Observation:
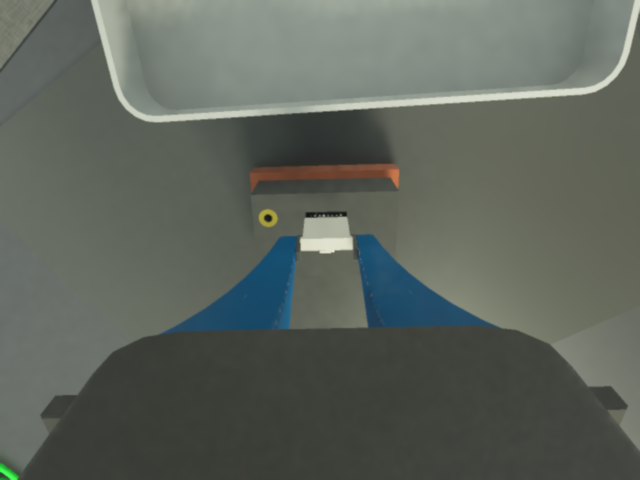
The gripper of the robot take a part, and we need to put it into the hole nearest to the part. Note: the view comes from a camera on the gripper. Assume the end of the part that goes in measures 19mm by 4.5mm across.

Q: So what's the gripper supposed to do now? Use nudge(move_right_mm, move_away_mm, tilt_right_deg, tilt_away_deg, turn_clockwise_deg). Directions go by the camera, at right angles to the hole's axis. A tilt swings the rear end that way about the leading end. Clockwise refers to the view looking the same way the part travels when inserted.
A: nudge(0.0, 0.1, 0, 0, 0)
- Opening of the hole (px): (325, 216)
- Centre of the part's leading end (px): (326, 221)
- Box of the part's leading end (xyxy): [304, 216, 346, 227]
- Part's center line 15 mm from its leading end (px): (326, 235)
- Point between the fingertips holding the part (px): (326, 239)
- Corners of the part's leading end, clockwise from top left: (304, 217), (346, 216), (346, 226), (305, 227)
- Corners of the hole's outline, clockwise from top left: (304, 212), (346, 211), (346, 221), (305, 222)
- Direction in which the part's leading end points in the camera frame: [0.01, -0.41, 0.91]
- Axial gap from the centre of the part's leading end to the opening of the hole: 6.6 mm
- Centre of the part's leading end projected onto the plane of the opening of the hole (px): (325, 216)
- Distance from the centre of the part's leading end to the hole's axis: 0.1 mm
